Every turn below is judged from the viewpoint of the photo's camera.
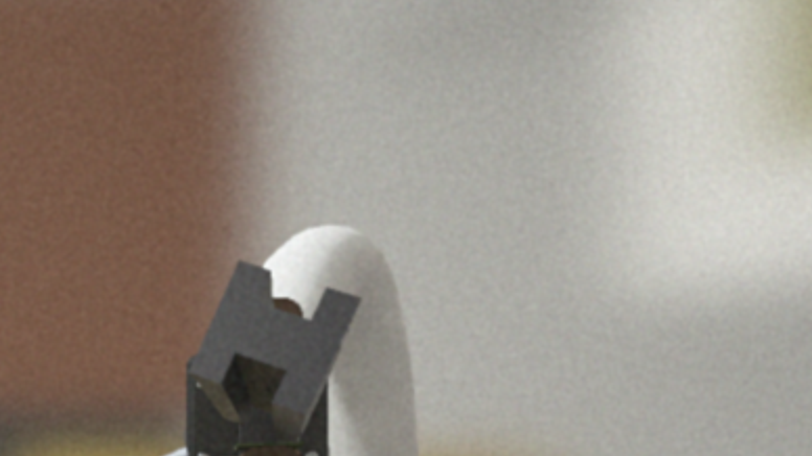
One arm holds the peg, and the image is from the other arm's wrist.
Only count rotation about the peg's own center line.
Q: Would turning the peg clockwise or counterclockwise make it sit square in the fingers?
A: Counterclockwise
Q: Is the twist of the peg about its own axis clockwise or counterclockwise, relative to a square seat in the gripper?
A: Clockwise
